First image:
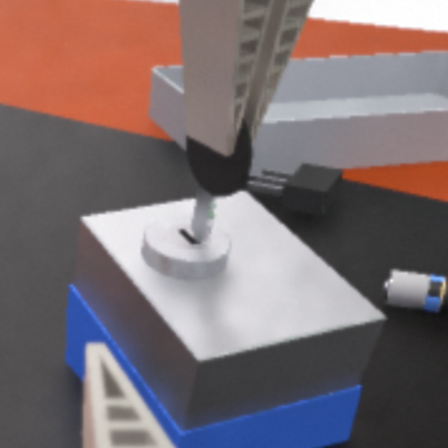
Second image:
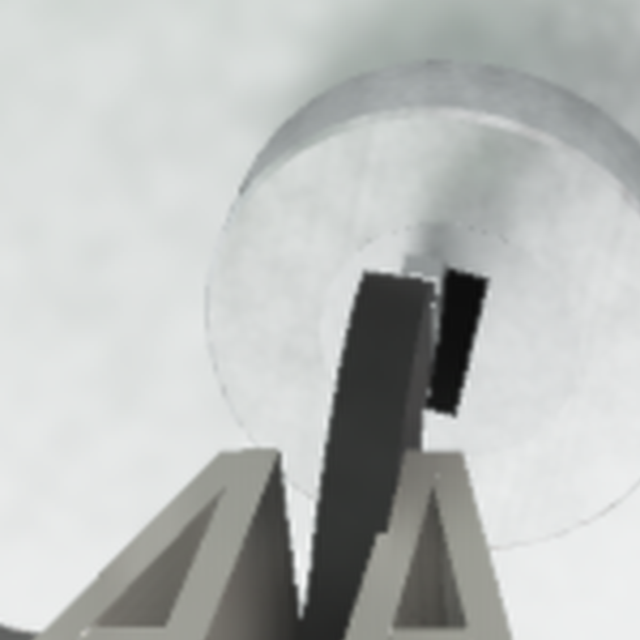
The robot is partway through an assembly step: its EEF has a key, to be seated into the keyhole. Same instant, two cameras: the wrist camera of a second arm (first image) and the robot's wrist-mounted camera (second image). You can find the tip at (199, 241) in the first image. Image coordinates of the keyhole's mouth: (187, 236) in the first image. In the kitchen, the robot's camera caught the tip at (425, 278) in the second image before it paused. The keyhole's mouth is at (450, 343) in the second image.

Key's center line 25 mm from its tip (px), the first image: (214, 169)
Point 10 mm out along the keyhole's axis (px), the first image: (193, 208)
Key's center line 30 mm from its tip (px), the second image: (366, 551)
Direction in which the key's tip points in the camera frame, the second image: [-0.04, -0.55, 0.83]
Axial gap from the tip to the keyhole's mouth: 0.2 mm
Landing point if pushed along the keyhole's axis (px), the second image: (426, 276)
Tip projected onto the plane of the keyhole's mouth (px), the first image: (199, 241)

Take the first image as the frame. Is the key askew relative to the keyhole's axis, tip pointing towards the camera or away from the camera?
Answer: Away

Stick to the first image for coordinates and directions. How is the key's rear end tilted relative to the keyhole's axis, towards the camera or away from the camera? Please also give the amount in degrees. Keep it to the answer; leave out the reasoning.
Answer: Towards, 3°

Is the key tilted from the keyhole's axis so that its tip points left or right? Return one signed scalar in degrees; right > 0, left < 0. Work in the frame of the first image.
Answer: 1

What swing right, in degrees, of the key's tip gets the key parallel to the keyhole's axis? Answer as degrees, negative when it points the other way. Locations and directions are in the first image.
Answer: -1

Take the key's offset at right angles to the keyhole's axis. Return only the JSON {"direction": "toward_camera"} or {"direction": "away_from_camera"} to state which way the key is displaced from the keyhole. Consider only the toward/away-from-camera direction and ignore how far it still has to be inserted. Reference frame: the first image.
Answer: {"direction": "toward_camera"}

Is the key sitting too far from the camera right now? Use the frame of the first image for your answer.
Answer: No

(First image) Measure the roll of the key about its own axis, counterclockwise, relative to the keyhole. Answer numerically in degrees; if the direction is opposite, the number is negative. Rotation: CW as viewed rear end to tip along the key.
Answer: 6

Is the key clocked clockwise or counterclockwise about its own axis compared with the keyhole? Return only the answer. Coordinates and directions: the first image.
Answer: Counterclockwise

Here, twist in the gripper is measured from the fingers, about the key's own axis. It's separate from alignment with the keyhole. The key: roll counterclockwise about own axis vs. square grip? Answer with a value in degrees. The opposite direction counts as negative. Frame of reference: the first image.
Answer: -10

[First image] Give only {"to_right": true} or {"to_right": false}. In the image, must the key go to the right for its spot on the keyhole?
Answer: {"to_right": false}
